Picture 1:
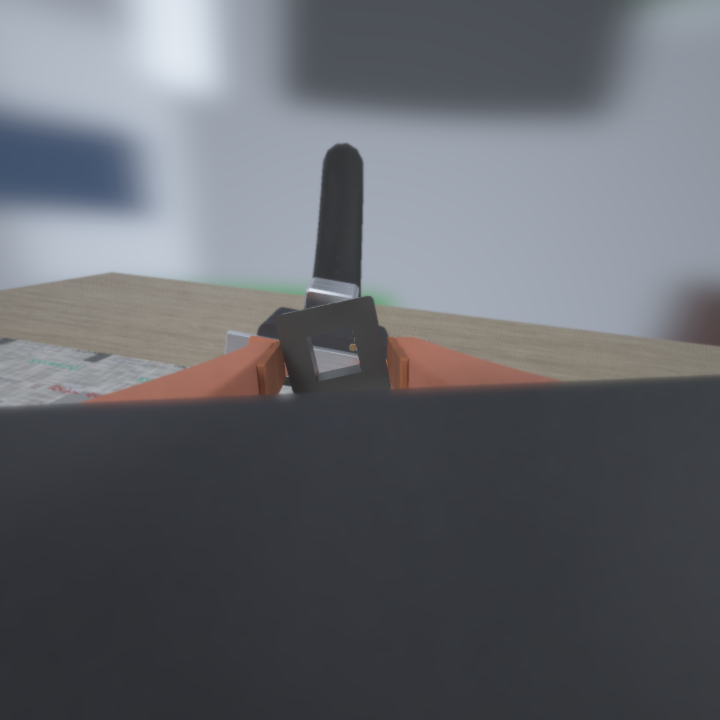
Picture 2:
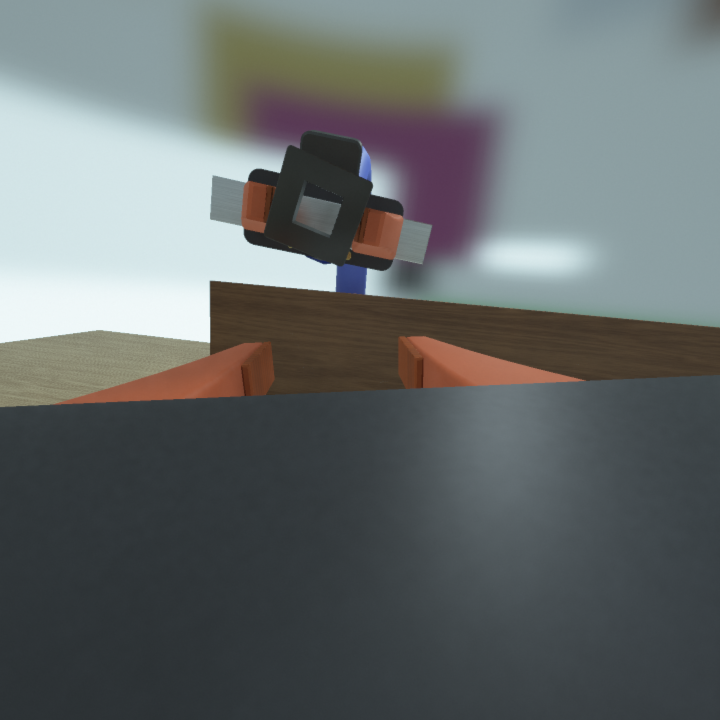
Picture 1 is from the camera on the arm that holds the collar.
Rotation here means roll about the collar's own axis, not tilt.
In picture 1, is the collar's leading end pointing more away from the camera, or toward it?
away
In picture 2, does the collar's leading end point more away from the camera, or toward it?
toward
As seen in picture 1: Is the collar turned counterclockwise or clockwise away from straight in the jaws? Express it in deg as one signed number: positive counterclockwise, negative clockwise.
10.2
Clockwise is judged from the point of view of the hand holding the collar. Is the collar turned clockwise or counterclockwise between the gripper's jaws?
counterclockwise
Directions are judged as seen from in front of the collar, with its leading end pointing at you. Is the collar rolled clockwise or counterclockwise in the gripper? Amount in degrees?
10.2° clockwise
